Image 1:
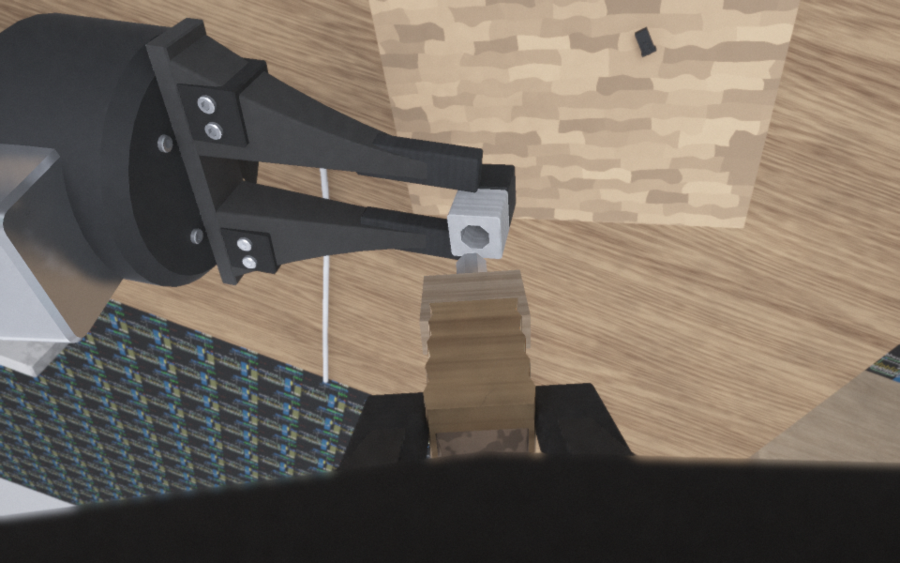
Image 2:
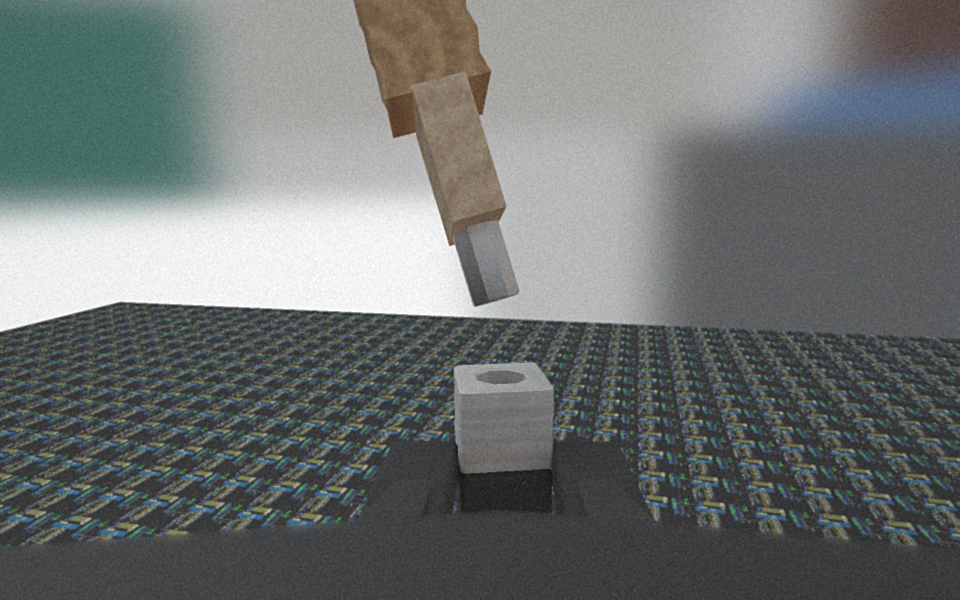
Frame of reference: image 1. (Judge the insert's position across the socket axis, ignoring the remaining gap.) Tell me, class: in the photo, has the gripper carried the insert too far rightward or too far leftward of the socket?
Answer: It has carried it too far rightward.

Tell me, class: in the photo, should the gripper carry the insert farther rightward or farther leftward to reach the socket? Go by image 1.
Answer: It should carry it farther leftward.

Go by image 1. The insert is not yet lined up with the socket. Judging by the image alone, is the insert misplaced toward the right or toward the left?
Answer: Toward the right

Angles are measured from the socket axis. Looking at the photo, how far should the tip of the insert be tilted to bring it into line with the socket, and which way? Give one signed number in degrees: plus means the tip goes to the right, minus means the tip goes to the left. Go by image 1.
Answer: 9°

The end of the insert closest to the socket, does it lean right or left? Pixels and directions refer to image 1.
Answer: It leans left.

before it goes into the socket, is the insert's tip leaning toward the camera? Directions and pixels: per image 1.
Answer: no

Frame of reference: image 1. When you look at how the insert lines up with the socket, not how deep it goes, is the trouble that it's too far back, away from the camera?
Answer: No

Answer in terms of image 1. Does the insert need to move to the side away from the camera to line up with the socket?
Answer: Yes

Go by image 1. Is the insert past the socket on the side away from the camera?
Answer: No
